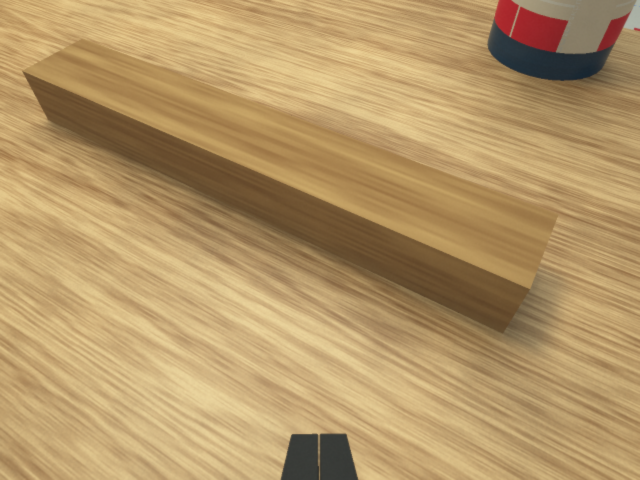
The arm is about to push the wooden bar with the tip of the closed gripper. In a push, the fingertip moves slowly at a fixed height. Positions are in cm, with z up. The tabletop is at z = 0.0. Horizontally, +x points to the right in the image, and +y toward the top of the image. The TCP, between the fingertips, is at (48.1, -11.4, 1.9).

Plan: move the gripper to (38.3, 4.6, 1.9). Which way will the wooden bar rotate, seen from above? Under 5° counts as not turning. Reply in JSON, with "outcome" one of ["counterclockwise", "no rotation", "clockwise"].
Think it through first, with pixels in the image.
The push goes from (319, 454) to (103, 79).
In the image, it goes mostly up.
The center of mass is at (252, 157). Projected to the push's height, it's at (250, 145).
The push's line passes left of the center of mass.
Pushing up, left of the center of mass, turns it clockwise.
Answer: {"outcome": "clockwise"}

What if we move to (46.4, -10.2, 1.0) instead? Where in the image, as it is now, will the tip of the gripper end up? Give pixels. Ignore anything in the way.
(256, 417)

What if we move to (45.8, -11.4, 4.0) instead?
(202, 424)
